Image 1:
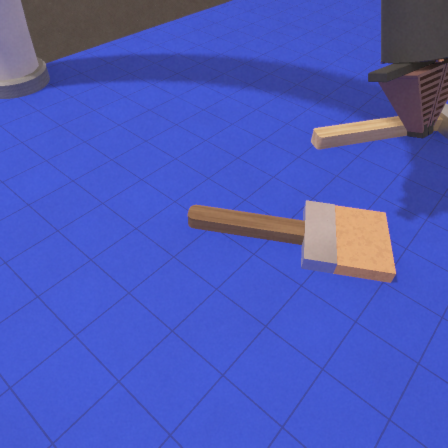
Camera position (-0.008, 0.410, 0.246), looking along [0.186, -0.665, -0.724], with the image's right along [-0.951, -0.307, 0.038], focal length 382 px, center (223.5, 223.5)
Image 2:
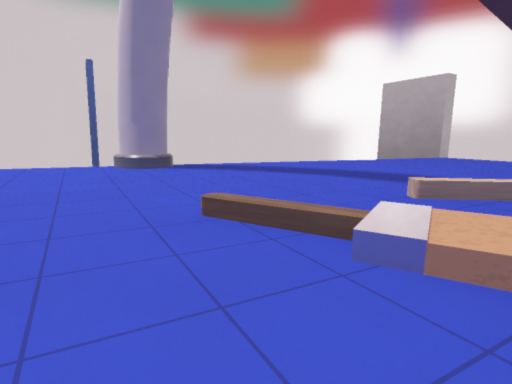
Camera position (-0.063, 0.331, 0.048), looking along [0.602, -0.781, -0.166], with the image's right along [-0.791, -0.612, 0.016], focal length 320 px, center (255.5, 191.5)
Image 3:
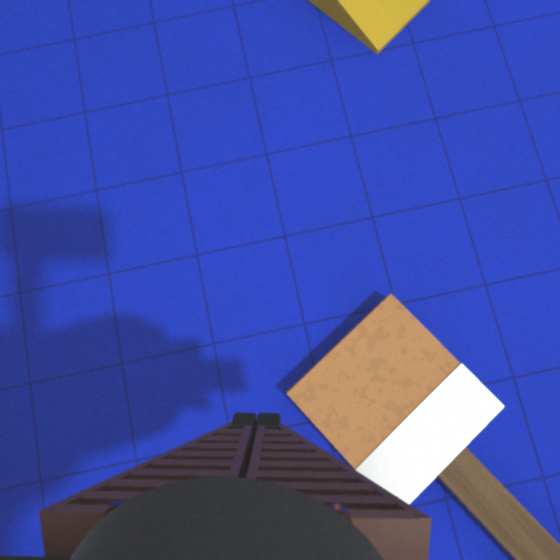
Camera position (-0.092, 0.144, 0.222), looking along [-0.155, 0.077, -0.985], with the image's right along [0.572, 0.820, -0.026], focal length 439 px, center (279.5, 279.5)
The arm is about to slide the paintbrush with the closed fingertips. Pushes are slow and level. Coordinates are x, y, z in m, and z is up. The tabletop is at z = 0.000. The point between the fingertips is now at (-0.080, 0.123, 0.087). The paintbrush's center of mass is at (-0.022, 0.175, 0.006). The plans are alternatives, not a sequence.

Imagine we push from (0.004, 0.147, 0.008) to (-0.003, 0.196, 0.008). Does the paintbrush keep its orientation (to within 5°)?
No.

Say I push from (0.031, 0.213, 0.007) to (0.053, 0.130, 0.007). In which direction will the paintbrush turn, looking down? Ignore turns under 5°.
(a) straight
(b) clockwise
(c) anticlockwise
b

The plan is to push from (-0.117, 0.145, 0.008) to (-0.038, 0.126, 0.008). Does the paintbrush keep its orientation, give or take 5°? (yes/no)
no

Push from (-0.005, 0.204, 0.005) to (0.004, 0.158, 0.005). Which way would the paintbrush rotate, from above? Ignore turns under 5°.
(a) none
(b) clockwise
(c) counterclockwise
b

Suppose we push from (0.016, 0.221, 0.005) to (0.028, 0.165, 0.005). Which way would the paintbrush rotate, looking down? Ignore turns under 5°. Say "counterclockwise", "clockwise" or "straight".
clockwise

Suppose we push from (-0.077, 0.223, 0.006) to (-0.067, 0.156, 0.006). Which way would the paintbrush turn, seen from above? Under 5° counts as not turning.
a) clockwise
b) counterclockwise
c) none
b

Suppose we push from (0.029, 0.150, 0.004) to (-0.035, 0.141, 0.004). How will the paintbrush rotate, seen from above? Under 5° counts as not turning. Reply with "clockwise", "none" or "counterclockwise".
clockwise

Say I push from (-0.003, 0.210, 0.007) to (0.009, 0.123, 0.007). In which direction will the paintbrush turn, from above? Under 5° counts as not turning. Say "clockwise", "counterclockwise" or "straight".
clockwise

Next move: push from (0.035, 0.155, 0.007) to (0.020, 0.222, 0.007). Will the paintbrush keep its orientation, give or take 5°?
No.

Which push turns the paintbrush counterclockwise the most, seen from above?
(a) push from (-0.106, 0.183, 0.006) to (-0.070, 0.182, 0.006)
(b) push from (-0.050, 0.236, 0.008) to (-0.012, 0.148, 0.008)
(b)

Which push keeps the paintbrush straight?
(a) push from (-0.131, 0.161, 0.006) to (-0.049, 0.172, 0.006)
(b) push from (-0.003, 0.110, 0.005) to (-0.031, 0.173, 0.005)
(a)

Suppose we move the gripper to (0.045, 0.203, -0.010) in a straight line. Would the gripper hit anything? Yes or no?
Yes

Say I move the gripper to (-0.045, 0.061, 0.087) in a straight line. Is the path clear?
Yes
